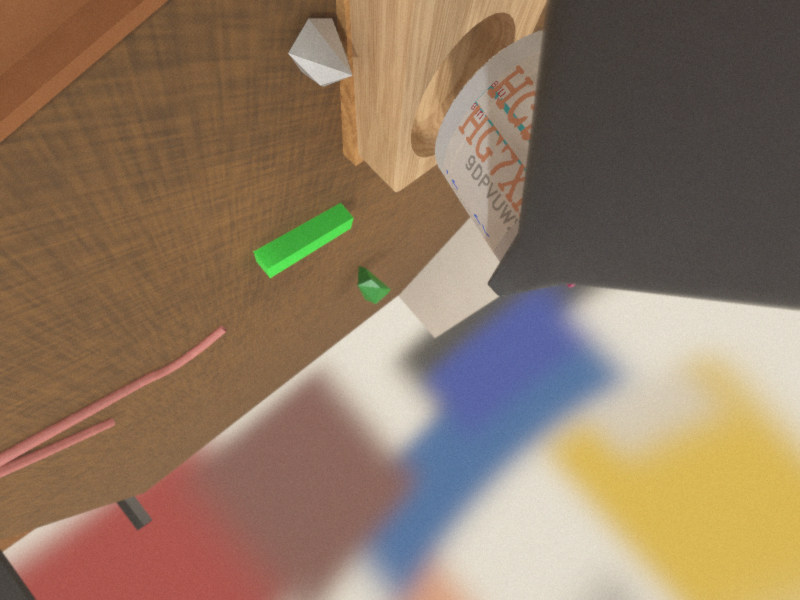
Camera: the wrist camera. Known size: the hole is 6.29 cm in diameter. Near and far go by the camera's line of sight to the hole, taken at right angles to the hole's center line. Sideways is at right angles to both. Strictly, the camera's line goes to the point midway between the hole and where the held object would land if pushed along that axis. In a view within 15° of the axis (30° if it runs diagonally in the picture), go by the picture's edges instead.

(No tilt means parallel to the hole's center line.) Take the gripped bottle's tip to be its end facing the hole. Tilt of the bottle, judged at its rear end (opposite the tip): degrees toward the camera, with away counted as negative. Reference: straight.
14°

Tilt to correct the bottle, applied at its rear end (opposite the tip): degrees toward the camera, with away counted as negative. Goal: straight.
-14°

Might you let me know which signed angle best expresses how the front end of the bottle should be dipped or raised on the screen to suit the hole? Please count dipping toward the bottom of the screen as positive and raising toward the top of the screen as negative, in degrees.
+8°

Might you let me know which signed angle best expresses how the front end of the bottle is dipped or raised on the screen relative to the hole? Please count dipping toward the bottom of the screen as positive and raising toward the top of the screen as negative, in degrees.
-8°

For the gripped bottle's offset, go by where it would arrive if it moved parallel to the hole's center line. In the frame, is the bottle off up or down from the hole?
up

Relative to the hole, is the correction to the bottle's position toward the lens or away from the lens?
Away from the lens

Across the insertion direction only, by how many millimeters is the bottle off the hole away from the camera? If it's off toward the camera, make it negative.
-10.8 mm

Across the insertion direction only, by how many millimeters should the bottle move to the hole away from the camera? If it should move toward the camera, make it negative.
+10.8 mm
